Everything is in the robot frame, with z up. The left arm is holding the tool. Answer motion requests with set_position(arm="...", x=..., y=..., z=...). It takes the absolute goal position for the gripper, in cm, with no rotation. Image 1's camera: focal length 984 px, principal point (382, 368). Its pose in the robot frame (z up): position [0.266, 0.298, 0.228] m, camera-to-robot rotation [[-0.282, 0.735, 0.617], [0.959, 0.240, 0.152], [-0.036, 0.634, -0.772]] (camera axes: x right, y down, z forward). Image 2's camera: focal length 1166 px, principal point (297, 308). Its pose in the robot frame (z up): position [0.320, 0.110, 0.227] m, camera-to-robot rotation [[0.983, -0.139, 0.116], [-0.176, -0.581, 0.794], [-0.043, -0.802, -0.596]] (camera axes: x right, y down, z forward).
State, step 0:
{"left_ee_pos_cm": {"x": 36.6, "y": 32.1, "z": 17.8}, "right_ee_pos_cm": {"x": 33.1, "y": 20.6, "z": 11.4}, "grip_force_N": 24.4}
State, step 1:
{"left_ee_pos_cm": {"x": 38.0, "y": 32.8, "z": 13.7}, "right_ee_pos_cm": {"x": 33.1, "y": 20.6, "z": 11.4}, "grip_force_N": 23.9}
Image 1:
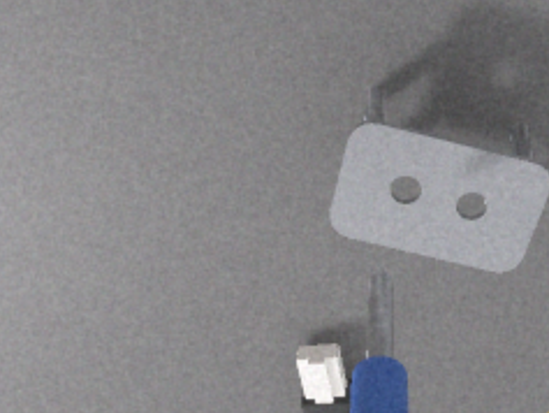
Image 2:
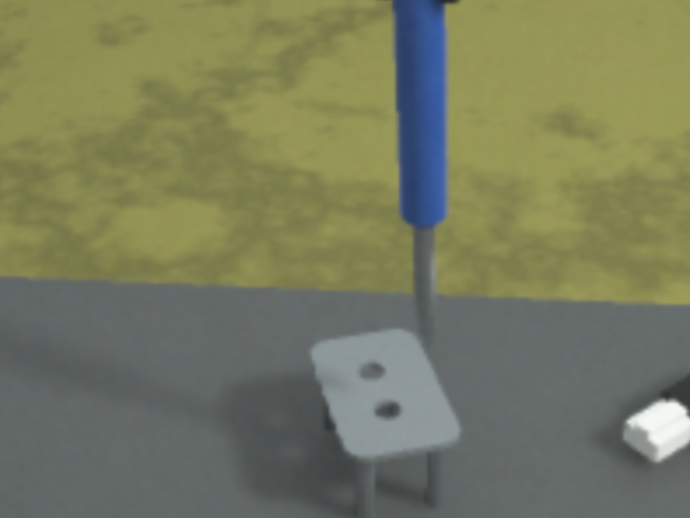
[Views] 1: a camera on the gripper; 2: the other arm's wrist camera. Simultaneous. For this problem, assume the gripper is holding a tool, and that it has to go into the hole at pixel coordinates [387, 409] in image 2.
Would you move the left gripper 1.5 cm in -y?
set_position(arm="left", x=38.0, y=31.3, z=13.7)
